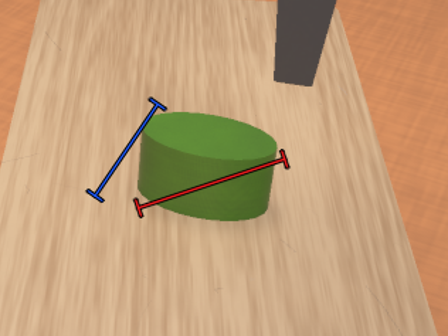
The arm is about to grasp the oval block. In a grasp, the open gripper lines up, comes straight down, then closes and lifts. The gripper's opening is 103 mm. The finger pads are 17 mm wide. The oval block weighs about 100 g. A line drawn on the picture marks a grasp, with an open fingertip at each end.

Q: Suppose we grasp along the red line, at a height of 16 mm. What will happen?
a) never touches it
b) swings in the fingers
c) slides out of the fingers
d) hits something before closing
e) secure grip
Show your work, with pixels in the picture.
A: Open fingertips: [138, 207] and [284, 159]
Way in: clear.
The fingers overlap it by 26 mm from their tips.
Width at the pads: 57 mm
Once gripped, the pads press on it about 10° from head-on.
Weight: about 100 g
Center of mass: [205, 165], 10 mm horizontally from the middle of where it's gripped
The pads can hold that.
Answer: e
